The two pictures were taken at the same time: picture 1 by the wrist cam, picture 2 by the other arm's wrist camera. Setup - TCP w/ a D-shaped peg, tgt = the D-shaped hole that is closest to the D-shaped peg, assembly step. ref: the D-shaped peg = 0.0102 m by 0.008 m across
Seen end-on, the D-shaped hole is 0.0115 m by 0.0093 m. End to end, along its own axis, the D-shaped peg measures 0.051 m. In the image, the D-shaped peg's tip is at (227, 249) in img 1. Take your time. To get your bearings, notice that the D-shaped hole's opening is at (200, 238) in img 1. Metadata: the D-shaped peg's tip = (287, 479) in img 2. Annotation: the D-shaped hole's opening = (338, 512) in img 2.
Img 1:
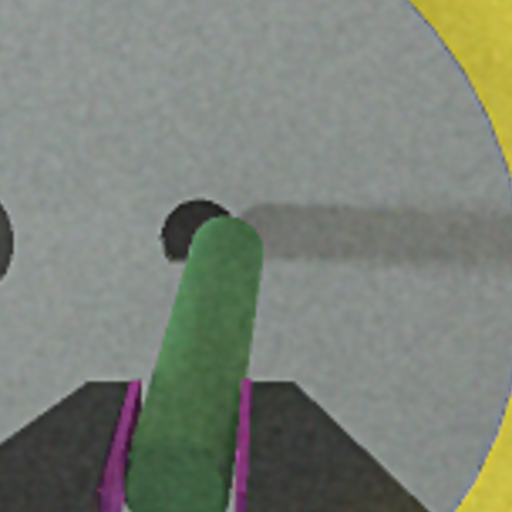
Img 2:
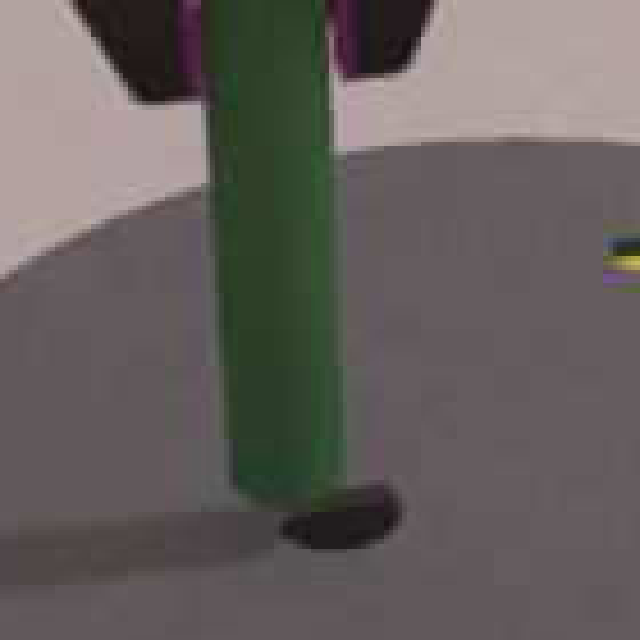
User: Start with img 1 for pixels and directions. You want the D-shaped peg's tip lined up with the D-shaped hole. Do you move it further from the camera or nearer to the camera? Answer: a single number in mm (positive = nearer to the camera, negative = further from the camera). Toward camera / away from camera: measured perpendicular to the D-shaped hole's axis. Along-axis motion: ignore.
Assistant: -1
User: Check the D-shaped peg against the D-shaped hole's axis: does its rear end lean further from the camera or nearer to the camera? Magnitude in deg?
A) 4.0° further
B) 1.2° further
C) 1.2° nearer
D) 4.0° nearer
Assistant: A
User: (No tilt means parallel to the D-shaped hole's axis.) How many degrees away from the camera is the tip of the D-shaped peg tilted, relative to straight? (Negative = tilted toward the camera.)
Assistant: -4.0°
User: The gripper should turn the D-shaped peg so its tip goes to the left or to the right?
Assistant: So the tip goes to the left.
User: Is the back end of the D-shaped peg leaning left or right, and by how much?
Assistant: Left, 2.5°
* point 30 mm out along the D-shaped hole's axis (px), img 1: (182, 332)
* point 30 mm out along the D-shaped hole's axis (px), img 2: (309, 212)
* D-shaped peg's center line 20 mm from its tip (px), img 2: (276, 271)
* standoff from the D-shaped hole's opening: 4 mm
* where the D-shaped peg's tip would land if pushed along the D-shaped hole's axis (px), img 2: (292, 519)
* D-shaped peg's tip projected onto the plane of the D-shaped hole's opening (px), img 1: (228, 238)
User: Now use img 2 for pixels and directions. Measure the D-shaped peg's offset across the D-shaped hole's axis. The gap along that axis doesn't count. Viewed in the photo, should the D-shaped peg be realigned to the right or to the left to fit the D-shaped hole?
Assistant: Right
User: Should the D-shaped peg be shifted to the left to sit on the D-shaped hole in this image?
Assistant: No
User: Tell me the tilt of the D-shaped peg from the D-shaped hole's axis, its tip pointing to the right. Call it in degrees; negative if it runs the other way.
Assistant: -2.9
